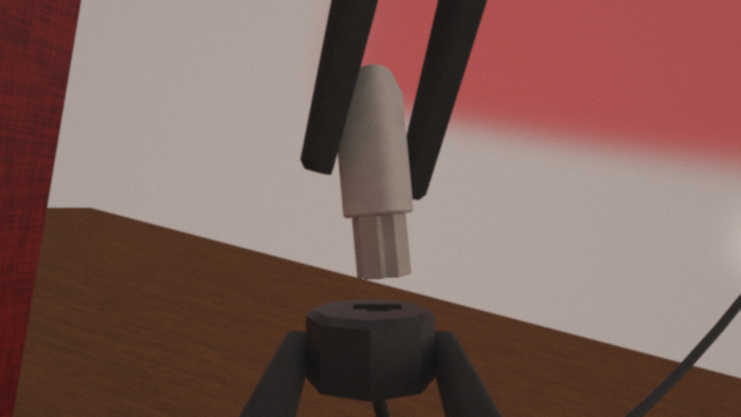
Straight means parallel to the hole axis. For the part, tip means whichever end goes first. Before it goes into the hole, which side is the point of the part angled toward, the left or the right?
It's angled toward the right.
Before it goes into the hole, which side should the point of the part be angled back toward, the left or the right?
It should be angled back toward the left.
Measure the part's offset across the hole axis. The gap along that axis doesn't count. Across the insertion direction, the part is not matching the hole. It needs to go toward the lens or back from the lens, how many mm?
Back from the lens, 3.5 mm.
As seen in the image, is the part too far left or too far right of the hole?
Too far right
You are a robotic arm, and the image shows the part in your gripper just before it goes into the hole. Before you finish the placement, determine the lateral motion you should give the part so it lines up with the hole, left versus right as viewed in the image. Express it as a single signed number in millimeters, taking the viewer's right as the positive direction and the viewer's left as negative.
-1.8 mm
